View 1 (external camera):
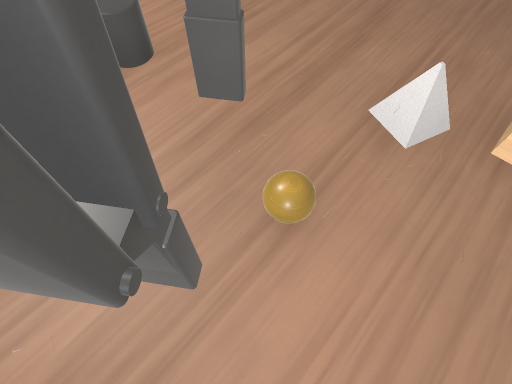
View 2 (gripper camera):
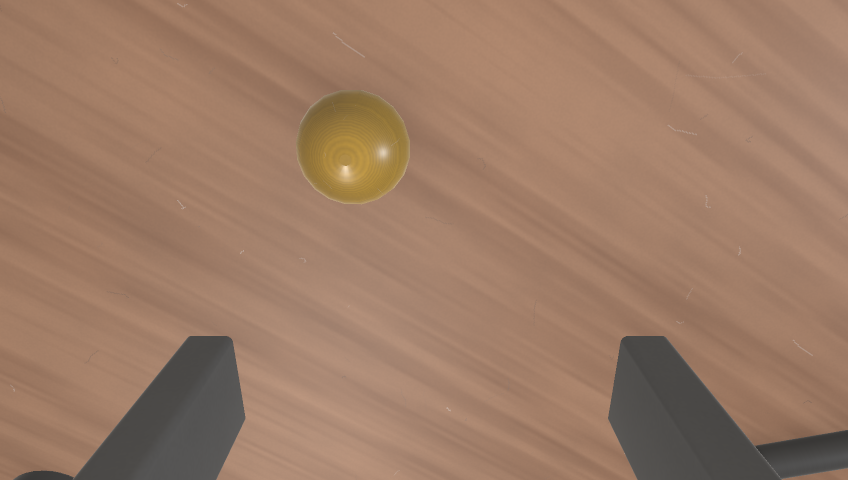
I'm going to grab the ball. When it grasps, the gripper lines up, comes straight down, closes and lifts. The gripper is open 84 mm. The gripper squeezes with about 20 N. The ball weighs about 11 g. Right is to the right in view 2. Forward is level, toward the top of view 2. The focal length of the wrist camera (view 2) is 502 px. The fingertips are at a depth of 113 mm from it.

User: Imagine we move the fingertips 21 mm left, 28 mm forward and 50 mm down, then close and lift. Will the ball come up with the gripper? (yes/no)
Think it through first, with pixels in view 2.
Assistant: Open fingertips: (215, 195) and (498, 195)
Their height above the table: 17 mm
Way in: clear.
The fingers overlap it by 15 mm from their tips.
Width at the pads: 30 mm
Once gripped, the pads press on it about 20° from head-on.
Weight: about 11 g
Center of mass: (353, 147), 10 mm horizontally from the middle of where it's gripped
The pads can hold that.
Answer: yes

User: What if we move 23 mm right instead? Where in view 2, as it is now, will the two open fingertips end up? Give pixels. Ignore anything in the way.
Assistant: (341, 379) and (715, 380)

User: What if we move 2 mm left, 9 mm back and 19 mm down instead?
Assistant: (262, 364) and (578, 364)
